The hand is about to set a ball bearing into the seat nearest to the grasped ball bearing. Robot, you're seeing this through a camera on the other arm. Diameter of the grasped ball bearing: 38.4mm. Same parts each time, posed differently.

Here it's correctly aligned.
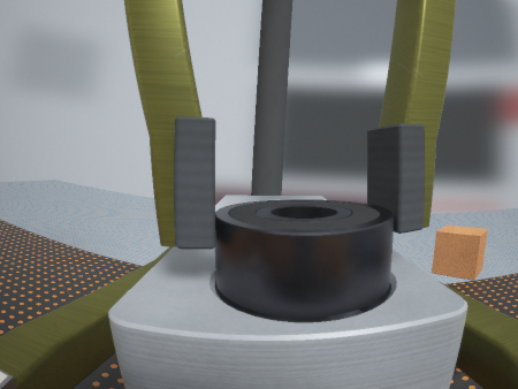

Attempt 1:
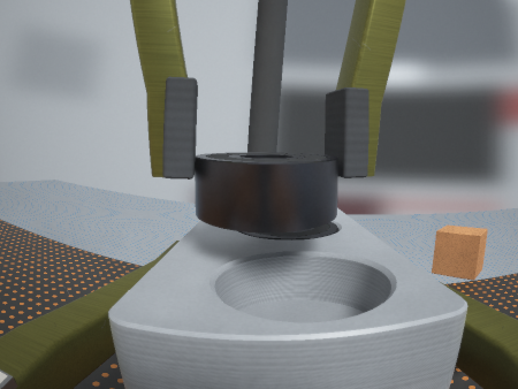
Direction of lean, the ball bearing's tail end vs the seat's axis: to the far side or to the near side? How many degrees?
Near side, 3°

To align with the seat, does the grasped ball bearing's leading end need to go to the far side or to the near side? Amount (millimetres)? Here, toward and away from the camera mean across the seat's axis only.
Near side, 18 mm

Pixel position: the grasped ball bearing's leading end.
(266, 212)

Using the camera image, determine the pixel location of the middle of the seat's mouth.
(303, 277)

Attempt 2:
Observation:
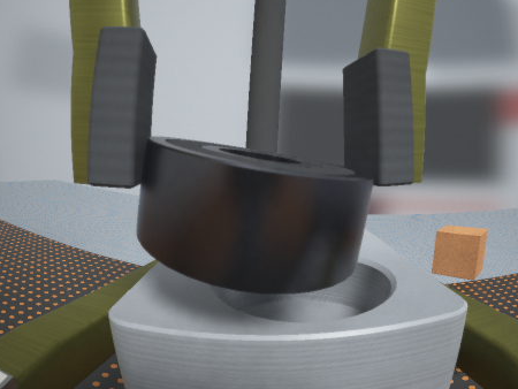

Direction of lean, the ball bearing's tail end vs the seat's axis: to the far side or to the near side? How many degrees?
Near side, 3°

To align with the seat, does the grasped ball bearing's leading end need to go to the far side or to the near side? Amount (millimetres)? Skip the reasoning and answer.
Far side, 14 mm

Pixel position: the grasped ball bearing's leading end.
(247, 241)

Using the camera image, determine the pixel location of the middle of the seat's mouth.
(303, 277)

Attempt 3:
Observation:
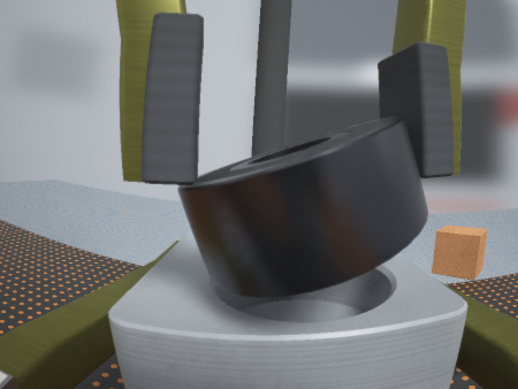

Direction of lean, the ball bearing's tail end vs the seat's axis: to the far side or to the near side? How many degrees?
Near side, 6°

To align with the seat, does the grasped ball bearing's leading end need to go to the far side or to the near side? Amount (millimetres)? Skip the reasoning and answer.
Far side, 15 mm

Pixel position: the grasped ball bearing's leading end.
(316, 234)

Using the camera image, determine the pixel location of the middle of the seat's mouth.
(303, 277)

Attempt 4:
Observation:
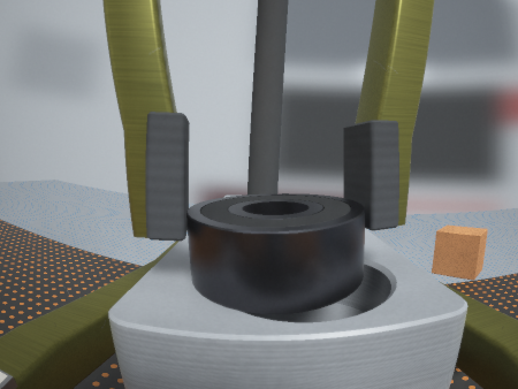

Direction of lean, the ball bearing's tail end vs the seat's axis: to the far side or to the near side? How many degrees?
Near side, 2°

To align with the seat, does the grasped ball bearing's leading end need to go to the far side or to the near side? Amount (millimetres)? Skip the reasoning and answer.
Near side, 1 mm

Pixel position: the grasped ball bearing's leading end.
(277, 272)

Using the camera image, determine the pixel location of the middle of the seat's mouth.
(303, 277)

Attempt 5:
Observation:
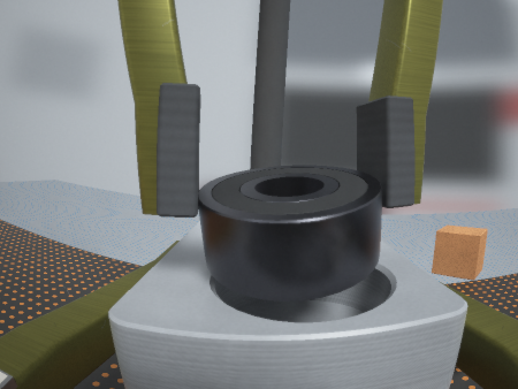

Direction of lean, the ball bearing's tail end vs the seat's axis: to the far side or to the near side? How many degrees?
Near side, 11°

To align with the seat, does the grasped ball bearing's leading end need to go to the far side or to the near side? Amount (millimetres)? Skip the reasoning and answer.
Near side, 1 mm

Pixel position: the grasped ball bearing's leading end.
(292, 250)

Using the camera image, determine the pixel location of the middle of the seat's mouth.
(303, 277)

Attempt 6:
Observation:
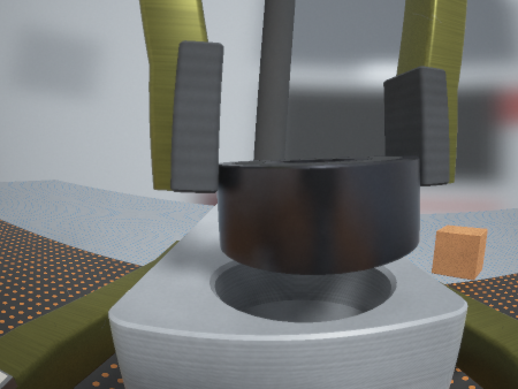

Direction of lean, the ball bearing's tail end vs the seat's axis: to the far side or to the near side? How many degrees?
Near side, 1°

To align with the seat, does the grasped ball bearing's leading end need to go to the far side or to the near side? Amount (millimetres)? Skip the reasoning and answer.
Far side, 7 mm

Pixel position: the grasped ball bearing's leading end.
(319, 238)

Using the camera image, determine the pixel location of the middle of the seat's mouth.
(303, 277)

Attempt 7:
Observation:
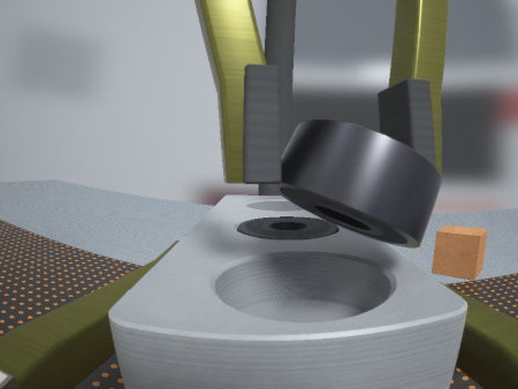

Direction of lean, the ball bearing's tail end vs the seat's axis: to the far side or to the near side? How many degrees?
Far side, 18°

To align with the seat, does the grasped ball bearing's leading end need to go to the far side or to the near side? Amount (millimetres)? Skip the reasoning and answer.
Near side, 6 mm

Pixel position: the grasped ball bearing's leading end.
(342, 218)

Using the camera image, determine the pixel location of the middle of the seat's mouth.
(303, 277)
